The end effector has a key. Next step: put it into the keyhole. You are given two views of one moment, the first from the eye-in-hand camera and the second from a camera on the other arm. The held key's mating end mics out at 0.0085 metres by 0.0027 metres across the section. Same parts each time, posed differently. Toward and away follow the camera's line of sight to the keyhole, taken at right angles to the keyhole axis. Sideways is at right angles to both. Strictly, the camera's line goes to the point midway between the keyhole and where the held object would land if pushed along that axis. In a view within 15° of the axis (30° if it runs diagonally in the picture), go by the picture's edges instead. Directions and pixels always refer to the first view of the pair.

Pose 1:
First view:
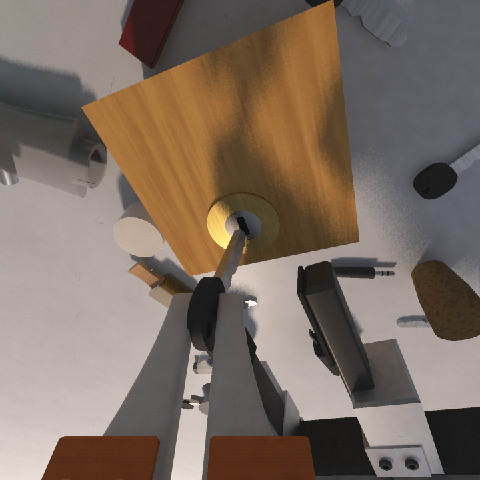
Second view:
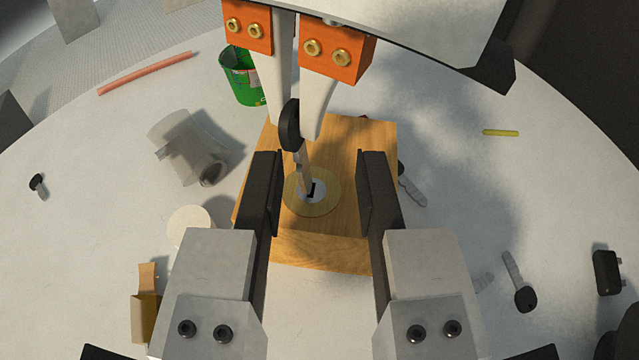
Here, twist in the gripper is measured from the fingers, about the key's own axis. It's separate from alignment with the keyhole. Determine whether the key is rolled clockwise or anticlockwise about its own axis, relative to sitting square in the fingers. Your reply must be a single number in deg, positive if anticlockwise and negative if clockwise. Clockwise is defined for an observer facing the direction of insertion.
9
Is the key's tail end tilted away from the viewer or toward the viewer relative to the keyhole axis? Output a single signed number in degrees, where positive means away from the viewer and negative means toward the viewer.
-1
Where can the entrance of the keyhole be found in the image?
[243, 226]

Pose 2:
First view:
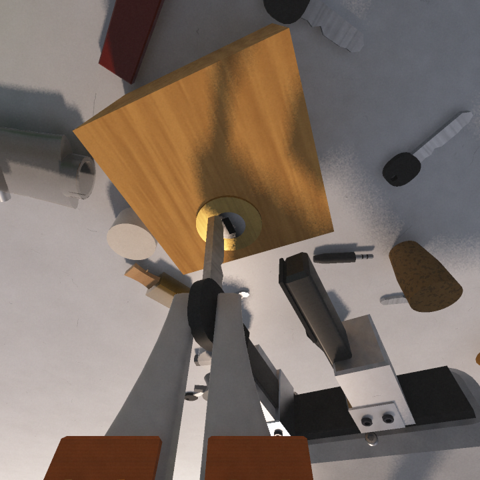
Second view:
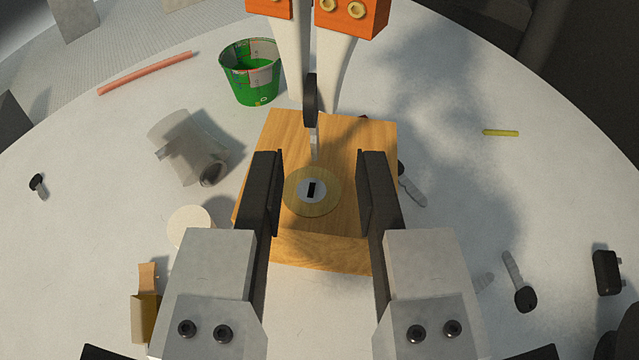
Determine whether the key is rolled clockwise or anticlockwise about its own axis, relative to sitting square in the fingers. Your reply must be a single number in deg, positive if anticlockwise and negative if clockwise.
23
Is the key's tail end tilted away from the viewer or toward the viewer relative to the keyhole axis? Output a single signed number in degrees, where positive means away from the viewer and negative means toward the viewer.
7
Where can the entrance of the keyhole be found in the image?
[229, 225]

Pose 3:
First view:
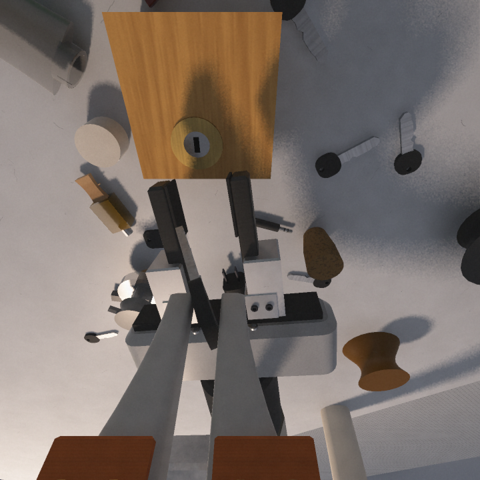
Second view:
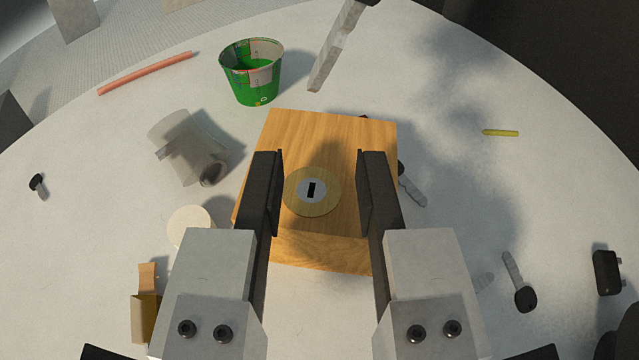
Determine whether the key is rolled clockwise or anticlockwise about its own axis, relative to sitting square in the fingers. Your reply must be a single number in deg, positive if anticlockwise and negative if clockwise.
8
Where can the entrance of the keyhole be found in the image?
[196, 144]

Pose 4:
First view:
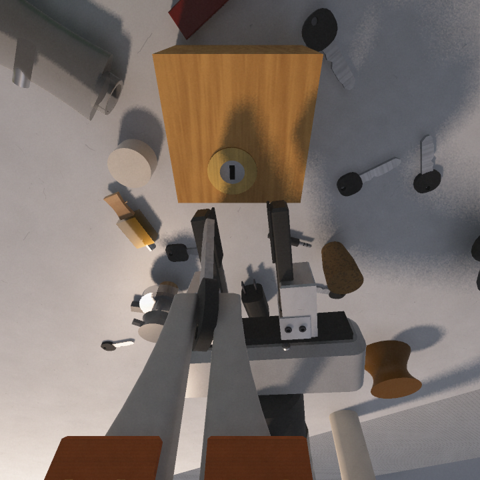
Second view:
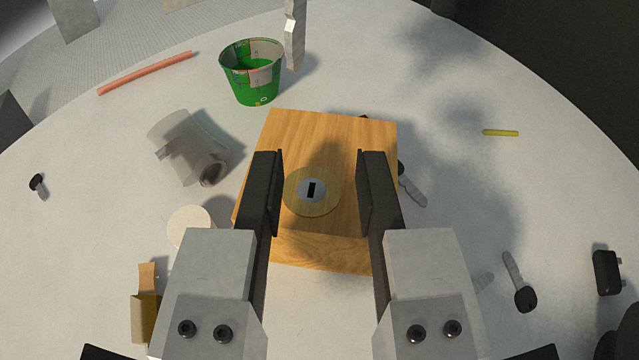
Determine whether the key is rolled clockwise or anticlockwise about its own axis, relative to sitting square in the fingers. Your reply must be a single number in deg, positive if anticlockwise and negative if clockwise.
-18
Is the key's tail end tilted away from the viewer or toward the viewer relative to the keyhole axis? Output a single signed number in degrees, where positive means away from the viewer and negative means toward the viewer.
5
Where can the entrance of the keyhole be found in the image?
[232, 172]

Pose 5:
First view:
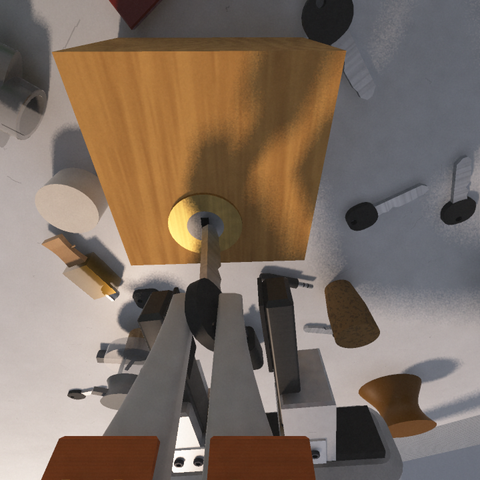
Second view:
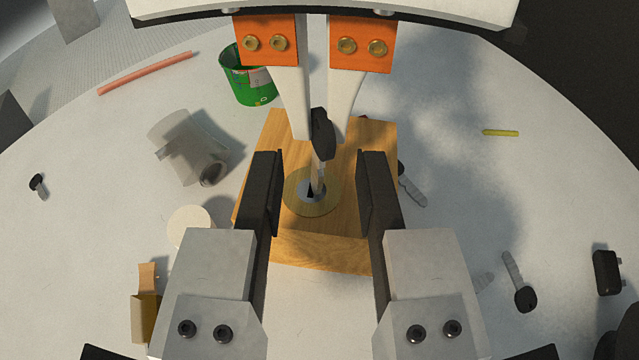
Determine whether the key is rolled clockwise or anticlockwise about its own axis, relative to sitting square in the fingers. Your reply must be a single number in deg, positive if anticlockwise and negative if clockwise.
29
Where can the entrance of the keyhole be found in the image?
[205, 226]
